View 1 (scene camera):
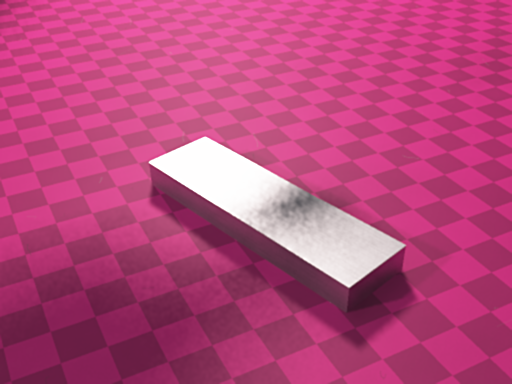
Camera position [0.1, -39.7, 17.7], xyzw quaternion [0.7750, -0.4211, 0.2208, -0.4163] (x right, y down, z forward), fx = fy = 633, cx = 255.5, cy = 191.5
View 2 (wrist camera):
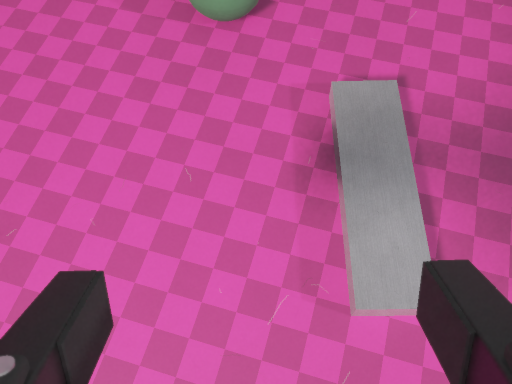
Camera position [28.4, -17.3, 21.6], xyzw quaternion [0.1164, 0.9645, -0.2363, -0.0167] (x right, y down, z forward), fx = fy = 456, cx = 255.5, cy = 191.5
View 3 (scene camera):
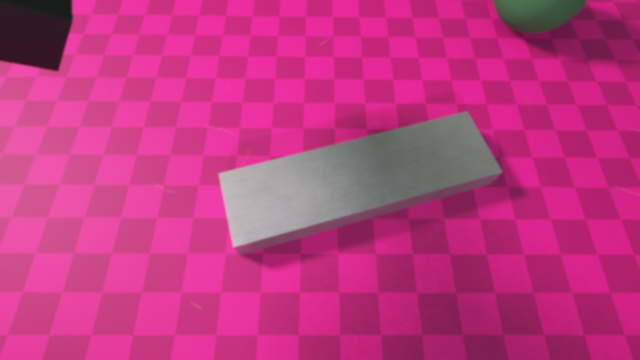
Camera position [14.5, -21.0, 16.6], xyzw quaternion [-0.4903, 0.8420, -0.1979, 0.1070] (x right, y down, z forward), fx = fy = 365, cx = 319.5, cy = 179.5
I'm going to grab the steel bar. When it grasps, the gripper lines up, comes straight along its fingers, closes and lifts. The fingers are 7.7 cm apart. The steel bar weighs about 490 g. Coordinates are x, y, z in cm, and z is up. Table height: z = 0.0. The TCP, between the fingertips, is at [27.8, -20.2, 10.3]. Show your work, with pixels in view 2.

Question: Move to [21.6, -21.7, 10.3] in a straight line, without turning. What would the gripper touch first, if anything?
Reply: Path of the gripper's tip: [263, 293] to [468, 190]
Height above the table: 10.3 cm to 10.3 cm
Nothing is in the way.
Answer: Nothing
